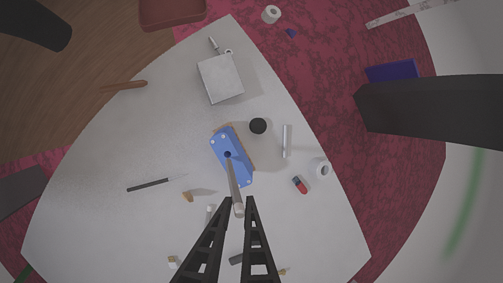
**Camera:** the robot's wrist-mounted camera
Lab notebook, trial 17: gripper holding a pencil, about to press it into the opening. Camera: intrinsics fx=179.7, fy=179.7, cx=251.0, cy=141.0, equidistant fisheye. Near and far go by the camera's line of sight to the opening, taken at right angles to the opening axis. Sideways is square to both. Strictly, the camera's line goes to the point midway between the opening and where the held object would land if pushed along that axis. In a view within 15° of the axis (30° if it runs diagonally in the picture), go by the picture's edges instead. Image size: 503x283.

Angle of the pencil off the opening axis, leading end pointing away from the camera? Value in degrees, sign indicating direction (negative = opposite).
5

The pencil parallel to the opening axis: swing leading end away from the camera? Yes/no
No

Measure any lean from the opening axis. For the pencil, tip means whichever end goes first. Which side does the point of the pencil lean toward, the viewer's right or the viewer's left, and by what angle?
The viewer's left, 12°

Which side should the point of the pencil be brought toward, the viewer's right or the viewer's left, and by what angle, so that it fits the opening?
The viewer's right, 12°

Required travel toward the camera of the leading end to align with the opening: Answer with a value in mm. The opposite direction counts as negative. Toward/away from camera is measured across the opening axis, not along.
2.7
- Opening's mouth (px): (227, 154)
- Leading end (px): (227, 157)
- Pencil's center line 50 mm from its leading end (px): (231, 175)
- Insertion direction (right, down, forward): [0.02, -0.29, 0.96]
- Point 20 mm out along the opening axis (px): (225, 160)
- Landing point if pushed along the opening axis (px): (228, 156)
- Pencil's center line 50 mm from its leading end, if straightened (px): (220, 176)
